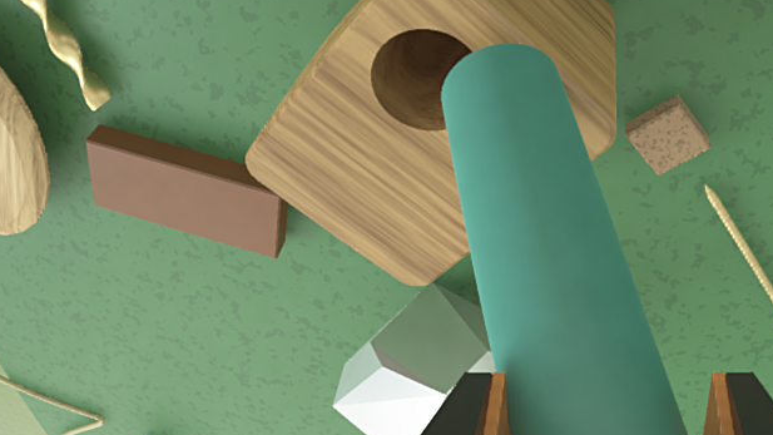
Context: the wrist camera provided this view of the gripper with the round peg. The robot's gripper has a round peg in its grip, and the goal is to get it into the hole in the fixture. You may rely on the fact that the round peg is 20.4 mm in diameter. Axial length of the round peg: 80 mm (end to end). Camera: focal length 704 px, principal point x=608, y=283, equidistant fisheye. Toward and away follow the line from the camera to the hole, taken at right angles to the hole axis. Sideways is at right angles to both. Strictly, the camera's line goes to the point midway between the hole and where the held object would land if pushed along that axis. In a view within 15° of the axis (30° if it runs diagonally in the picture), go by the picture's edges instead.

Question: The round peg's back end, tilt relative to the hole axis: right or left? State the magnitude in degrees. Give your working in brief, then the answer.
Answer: Tip at x=501, y=91
50 mm back along its center line: x=573, y=350
If it were straight, that would be at x=450, y=309
The difference has a component of 137.7 px right
At about 8.18 px/mm, that's 137.7 / 8.18 = 16.8 mm
Its back end leans asin(16.8 / 50) = 20° that way, so its tip points left
=> right, 20°
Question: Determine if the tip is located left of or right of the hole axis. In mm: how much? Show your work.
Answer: Tip at x=501, y=91, hole at x=427, y=81
Gap along the axis ≈ 3.7 mm
Pushed straight in, it lands at x=504, y=80
Its miss has a component of 72.4 px right
Scale that way ≈ 5.69 px/mm
Offset = 72.4 / 5.69 = 12.7 mm
=> right, 12.7 mm
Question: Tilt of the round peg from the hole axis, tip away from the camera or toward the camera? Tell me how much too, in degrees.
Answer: toward, 6°
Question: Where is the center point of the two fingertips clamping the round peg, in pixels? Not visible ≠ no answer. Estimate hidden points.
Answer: x=608, y=408
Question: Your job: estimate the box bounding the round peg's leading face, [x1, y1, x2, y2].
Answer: [441, 43, 559, 134]
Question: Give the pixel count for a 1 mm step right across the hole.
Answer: 5.6
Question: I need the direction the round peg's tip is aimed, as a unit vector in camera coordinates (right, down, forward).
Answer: [-0.27, -0.82, 0.51]
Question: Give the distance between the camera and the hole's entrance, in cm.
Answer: 12.6 cm
